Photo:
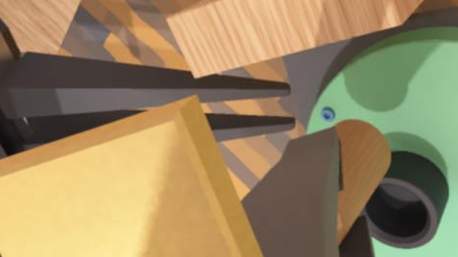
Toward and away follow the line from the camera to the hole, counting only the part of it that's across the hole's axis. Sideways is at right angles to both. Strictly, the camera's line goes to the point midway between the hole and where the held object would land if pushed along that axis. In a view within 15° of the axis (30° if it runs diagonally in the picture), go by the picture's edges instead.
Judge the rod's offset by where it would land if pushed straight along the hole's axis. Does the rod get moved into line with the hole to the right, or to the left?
right

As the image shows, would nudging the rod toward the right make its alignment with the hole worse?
No

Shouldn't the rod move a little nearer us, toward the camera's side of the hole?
No

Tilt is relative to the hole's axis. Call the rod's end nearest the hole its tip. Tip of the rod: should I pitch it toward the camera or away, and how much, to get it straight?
Toward, 6°

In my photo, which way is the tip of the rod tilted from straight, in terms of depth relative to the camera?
Away from the camera

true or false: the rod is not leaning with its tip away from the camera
false
